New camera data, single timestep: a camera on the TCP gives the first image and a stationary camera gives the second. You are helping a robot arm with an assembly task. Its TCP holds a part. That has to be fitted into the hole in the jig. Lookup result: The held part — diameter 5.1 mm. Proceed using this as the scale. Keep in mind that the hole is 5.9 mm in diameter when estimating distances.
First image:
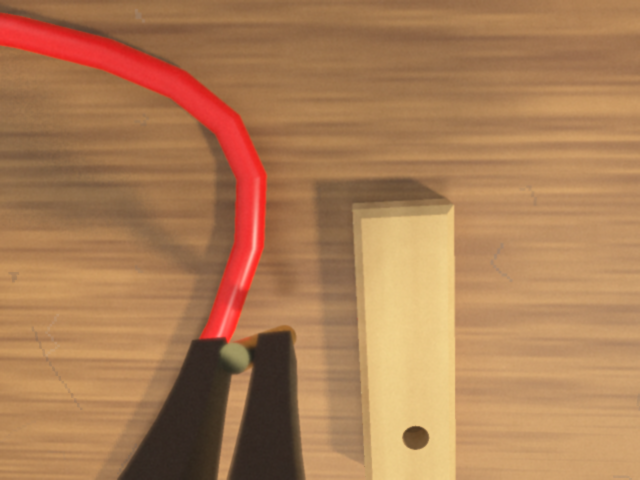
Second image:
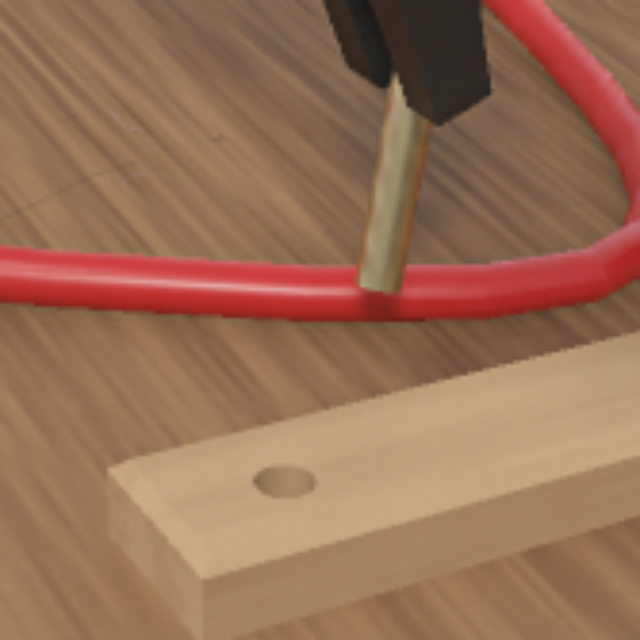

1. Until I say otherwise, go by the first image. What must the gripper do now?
Swing the part's tail end 11° right and 16° away from the camera, pivoting on its tip. Shift the part 27 mm right and 25 mm away from the camera. Then slide it straight in.
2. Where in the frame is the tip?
[284, 337]
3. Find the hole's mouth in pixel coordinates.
[415, 437]
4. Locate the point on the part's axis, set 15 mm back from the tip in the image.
[260, 347]
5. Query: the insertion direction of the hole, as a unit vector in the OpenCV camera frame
[0.05, -0.23, 0.97]
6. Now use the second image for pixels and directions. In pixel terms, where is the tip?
[377, 286]
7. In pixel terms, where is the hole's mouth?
[285, 481]
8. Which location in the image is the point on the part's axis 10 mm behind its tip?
[395, 193]
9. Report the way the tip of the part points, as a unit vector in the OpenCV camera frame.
[-0.21, 0.91, 0.36]
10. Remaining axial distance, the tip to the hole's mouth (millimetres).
2 mm
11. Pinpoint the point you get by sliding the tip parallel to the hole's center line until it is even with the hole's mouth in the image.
[376, 304]
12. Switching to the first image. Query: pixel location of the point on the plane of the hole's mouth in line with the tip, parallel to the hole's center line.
[285, 333]
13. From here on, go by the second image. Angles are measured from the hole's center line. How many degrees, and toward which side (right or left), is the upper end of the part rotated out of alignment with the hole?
8° to the right
